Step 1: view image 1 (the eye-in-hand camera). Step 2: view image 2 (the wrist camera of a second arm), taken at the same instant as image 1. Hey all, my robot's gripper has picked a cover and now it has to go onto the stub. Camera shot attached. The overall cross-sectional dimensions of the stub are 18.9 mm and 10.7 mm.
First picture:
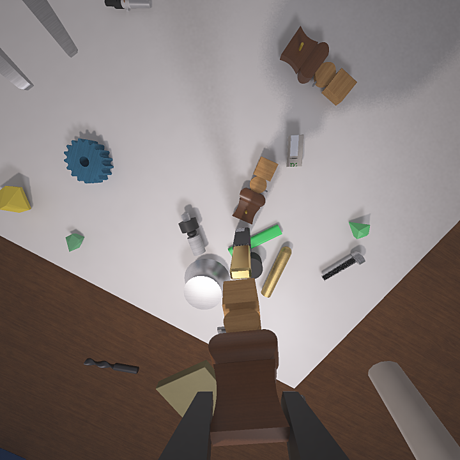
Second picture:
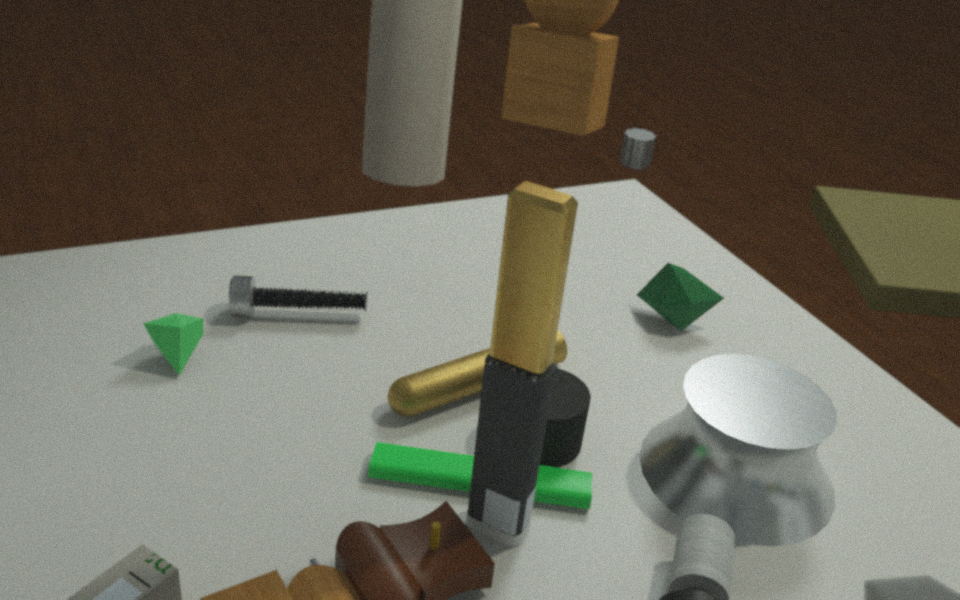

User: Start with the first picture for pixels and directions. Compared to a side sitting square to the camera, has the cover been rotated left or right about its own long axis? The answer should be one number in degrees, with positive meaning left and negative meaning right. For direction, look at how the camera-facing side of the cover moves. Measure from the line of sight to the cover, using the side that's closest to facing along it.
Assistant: 4
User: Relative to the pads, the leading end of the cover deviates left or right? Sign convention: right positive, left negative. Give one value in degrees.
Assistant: 0
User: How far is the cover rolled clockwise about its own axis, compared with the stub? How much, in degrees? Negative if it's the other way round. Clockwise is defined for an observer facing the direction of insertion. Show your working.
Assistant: Across its leading end, its midline runs from (224, 289) to (255, 285)
Matched to the stub, that would run from (224, 289) to (255, 285)
So it's rolled about 0°
So: 0
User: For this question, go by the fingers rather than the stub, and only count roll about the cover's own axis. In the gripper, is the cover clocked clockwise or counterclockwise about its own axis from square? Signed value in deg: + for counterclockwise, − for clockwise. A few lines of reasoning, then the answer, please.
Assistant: Across its leading end, its midline runs from (224, 289) to (255, 285)
Square in the fingers, that would run from (224, 287) to (255, 287)
So it's rolled about 8° counterclockwise
So: 8
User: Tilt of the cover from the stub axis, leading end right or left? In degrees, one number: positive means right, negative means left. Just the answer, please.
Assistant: -5
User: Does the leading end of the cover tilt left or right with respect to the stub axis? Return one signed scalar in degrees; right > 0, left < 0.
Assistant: -5
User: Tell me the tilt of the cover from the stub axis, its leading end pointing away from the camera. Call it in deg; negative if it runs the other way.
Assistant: -8
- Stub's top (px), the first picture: (240, 274)
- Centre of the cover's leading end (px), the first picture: (240, 287)
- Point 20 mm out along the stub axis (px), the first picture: (239, 287)
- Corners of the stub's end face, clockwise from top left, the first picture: (231, 271), (248, 270), (249, 277), (232, 278)
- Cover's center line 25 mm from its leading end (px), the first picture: (241, 313)
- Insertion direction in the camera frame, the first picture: [0.08, -0.28, 0.96]
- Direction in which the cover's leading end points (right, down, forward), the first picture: [0.00, -0.42, 0.91]
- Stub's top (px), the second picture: (544, 192)
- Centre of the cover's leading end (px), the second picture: (553, 122)
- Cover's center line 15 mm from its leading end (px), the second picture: (560, 65)
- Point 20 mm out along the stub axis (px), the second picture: (553, 124)
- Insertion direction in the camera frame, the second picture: [-0.09, 0.84, 0.53]
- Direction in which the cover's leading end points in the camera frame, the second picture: [-0.11, 0.92, 0.39]
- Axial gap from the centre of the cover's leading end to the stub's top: 20.7 mm
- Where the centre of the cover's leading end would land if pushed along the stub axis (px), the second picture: (543, 192)
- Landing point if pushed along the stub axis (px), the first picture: (240, 274)
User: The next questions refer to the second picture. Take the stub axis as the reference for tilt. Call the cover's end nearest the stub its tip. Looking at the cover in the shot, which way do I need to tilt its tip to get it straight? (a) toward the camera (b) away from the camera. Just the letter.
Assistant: b
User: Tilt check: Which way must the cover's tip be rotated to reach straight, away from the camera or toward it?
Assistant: The tip must be rotated 9° away from the camera.
